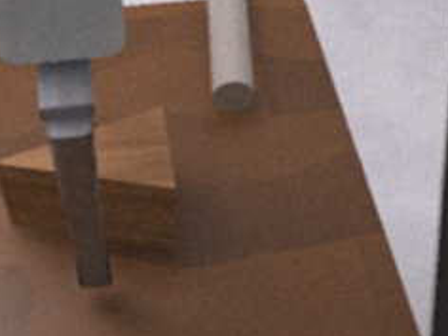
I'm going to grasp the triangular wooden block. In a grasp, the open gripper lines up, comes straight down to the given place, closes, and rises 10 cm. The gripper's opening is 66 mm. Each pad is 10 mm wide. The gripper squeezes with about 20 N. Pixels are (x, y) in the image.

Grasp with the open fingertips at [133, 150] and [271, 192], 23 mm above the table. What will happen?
A finger hits the triangular wooden block on the way in.
